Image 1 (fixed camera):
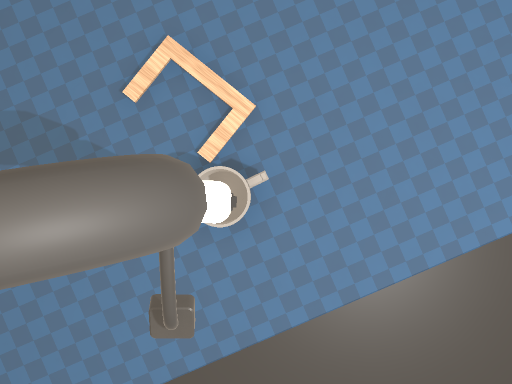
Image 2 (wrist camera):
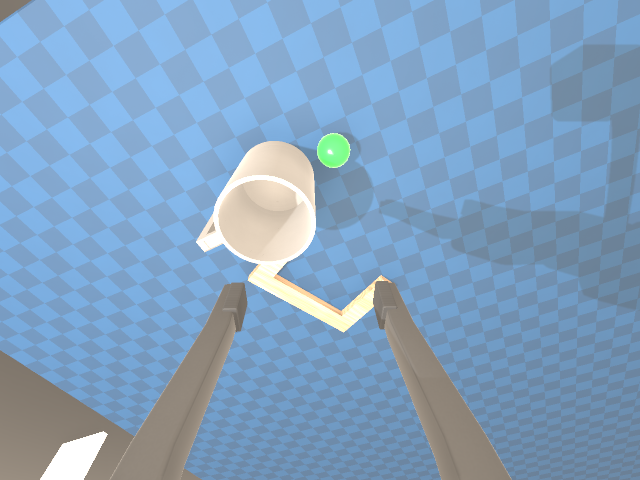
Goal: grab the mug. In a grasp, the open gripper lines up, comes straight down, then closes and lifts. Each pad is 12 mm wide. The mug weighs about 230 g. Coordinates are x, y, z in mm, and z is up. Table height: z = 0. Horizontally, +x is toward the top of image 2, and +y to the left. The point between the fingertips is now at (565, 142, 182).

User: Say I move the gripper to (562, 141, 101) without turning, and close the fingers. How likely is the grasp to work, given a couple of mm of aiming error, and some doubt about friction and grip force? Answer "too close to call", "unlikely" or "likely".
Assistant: unlikely

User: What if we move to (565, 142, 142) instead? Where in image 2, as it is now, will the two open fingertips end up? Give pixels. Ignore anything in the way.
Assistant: (257, 250) and (362, 250)

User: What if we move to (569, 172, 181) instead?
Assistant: (188, 285) and (317, 284)

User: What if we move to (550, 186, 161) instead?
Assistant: (182, 288) and (293, 287)

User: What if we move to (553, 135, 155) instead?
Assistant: (269, 277) and (376, 276)
